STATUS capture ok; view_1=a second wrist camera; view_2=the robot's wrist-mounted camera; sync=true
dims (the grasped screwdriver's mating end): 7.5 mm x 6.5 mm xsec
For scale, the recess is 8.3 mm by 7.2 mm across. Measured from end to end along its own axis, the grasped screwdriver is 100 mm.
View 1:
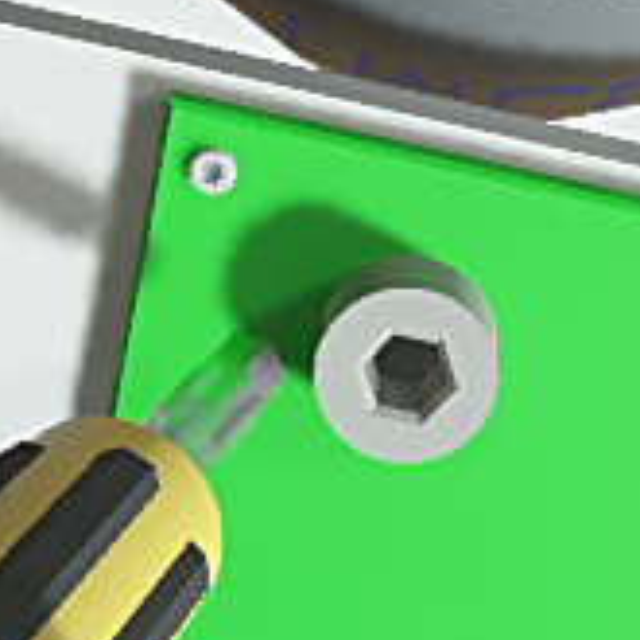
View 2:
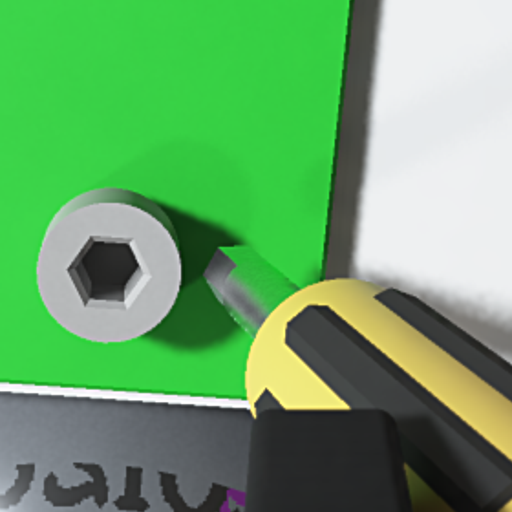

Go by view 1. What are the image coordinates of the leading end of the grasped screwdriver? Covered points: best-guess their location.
[249, 367]
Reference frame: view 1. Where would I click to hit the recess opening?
[405, 377]
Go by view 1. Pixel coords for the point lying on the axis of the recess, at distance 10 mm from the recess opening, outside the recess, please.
[404, 415]
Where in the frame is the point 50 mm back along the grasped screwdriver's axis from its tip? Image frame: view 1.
[75, 566]
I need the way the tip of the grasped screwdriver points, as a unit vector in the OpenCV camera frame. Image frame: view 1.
[0.27, -0.44, 0.86]
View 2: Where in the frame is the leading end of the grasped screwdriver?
[232, 272]
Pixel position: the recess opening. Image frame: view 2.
[109, 273]
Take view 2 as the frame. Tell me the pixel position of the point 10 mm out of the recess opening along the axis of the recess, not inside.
[107, 292]
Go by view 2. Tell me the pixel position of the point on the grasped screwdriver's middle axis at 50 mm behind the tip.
[365, 397]
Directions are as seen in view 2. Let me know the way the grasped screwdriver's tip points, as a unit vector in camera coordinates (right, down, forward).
[-0.29, -0.16, 0.94]
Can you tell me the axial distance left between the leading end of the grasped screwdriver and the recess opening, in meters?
0.002 m
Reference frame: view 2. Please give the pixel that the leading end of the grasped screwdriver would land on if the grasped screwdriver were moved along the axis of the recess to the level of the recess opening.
[231, 268]
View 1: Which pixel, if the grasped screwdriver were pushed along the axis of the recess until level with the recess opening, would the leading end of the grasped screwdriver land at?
[250, 360]
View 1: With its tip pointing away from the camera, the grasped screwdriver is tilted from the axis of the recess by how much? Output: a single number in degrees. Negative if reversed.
1
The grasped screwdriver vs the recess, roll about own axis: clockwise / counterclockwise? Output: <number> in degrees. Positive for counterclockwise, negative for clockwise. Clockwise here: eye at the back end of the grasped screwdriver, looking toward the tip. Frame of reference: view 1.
6
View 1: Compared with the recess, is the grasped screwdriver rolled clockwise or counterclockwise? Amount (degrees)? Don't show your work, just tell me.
counterclockwise, 6°
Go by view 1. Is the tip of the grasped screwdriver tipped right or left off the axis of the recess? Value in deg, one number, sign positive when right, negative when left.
11
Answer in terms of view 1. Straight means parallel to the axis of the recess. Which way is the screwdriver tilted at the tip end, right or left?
Right
